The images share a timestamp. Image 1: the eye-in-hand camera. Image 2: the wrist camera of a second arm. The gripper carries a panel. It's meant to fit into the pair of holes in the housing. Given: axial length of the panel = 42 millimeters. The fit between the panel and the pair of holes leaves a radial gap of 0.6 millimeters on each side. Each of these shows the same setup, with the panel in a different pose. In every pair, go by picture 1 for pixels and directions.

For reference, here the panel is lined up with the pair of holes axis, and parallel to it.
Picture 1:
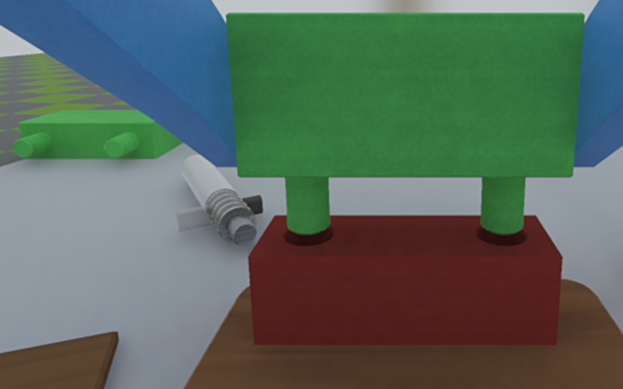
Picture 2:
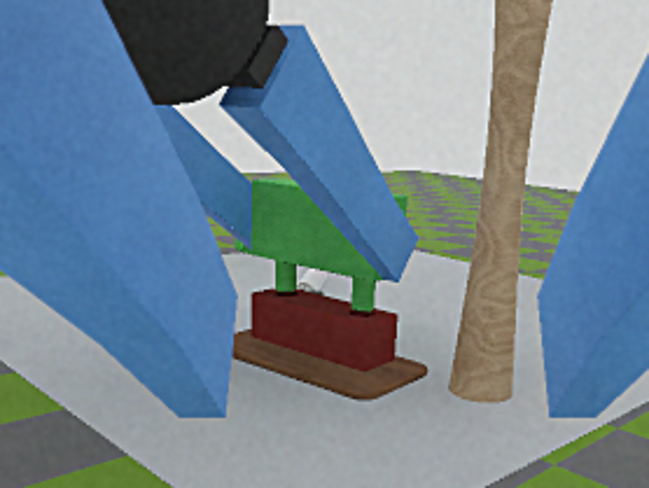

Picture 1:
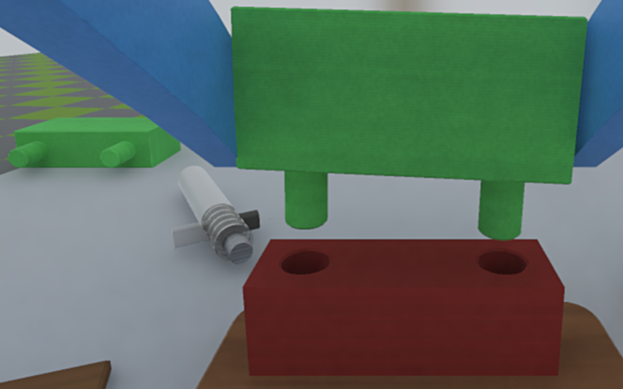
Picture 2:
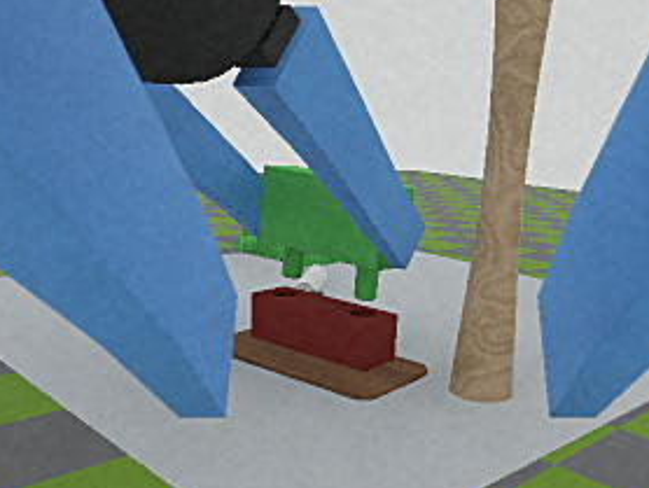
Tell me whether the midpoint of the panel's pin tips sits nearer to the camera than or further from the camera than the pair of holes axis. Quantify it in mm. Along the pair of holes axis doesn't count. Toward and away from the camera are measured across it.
further, 2.8 mm

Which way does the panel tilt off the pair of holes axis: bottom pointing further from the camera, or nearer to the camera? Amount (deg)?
nearer, 1°

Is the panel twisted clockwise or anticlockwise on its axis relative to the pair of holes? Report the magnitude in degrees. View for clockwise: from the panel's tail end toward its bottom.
clockwise, 3°

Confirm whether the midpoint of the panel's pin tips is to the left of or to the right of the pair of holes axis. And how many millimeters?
left, 0.4 mm

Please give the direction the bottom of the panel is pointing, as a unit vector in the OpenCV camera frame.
[-0.03, 0.98, 0.19]

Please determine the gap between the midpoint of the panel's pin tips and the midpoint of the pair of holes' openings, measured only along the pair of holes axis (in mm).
5.8 mm

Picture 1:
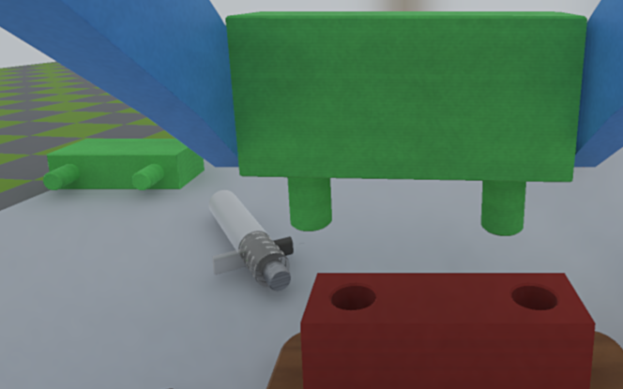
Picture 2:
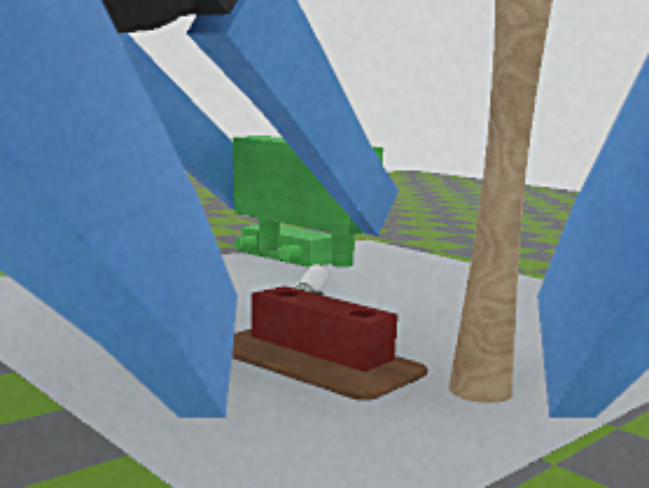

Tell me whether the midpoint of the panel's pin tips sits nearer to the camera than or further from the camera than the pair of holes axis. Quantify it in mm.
nearer, 2.2 mm

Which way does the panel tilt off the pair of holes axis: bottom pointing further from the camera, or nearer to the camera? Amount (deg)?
further, 3°

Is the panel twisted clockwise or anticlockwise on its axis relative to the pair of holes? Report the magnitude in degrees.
clockwise, 3°

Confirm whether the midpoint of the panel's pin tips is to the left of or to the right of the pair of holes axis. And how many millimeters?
left, 8.1 mm

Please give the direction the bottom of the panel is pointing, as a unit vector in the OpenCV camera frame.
[0.00, 0.97, 0.25]

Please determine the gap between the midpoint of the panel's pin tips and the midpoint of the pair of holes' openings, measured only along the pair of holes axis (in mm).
17.1 mm

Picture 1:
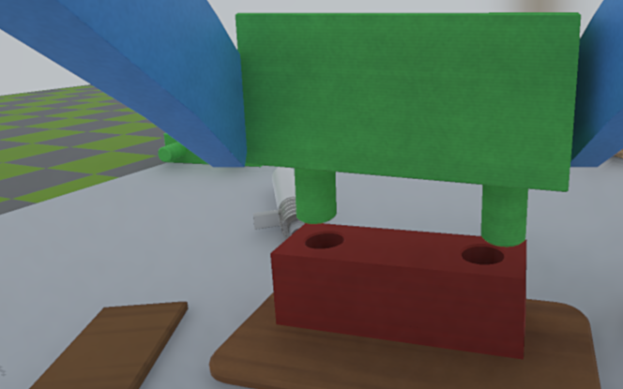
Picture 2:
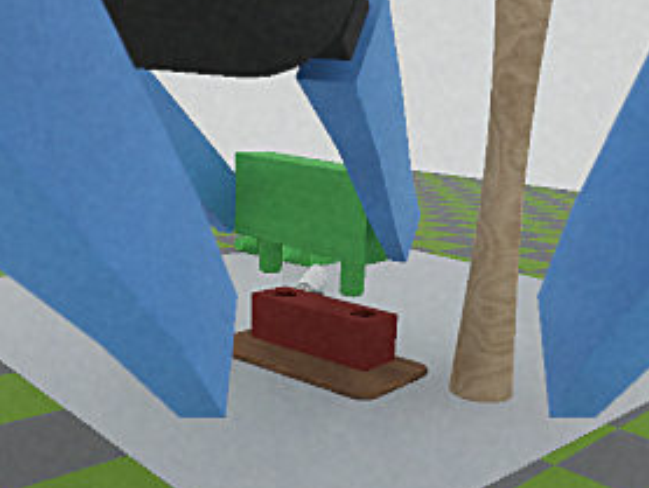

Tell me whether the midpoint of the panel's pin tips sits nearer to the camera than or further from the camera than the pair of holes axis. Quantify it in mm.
nearer, 15.3 mm

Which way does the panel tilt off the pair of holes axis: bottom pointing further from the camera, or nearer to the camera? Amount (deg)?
further, 2°

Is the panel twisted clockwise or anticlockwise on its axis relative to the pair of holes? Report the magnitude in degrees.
0°

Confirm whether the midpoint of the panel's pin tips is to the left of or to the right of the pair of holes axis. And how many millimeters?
right, 1.2 mm

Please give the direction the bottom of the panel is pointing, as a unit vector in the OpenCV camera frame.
[0.00, 0.98, 0.21]

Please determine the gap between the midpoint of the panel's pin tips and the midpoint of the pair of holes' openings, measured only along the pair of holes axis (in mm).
11.3 mm

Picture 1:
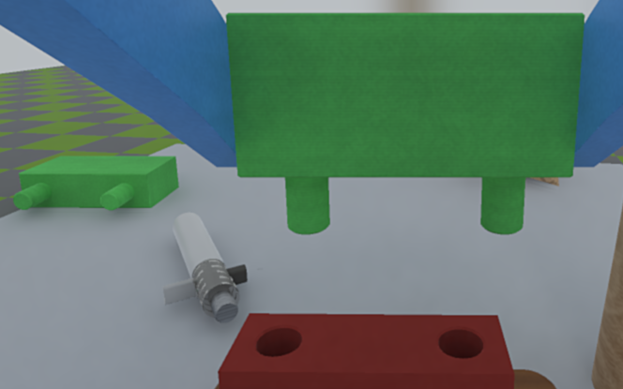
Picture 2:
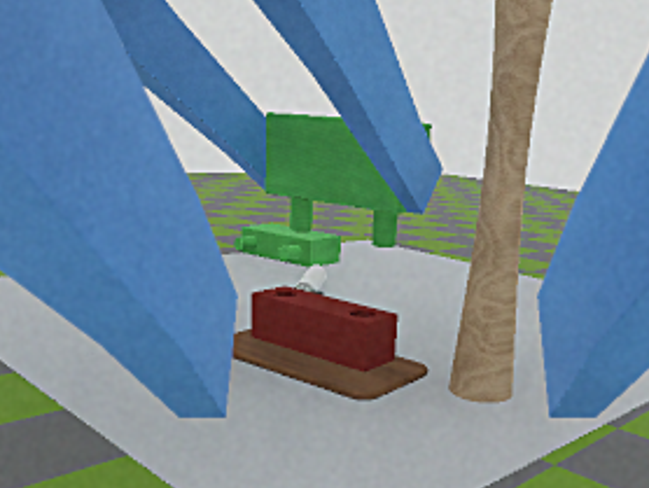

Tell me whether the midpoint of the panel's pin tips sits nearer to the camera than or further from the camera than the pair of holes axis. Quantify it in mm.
nearer, 0.6 mm

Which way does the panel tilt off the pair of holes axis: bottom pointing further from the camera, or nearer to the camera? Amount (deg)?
0°

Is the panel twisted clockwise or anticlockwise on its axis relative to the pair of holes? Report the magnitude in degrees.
anticlockwise, 1°

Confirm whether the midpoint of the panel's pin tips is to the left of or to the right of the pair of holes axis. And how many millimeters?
right, 7.6 mm

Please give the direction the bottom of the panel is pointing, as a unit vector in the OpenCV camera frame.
[0.00, 0.98, 0.21]

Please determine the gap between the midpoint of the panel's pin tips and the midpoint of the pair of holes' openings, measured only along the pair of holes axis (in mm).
26.3 mm

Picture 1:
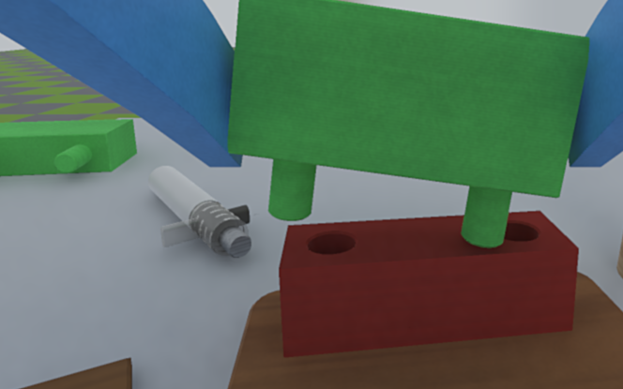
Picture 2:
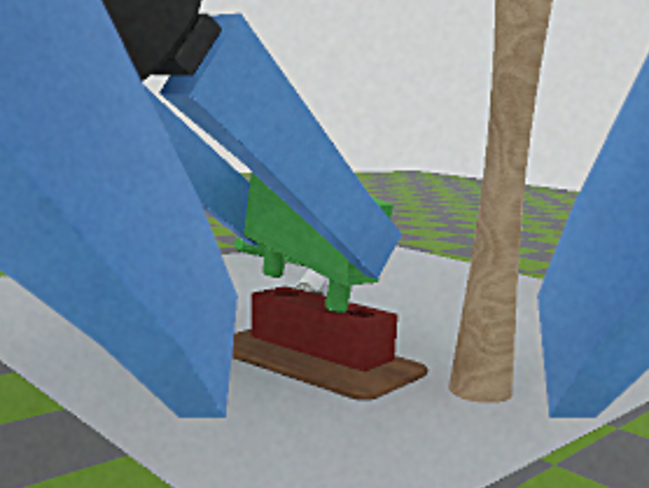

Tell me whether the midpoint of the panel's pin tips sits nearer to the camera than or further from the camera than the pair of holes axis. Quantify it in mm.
nearer, 3.0 mm

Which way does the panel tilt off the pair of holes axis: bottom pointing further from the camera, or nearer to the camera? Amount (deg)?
nearer, 2°

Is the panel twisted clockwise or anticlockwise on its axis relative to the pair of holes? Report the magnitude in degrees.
clockwise, 8°

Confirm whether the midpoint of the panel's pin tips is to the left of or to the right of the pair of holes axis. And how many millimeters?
left, 8.2 mm

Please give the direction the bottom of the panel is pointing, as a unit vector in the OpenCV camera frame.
[-0.14, 0.97, 0.18]

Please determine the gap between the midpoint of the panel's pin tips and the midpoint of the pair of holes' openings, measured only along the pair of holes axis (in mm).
3.4 mm
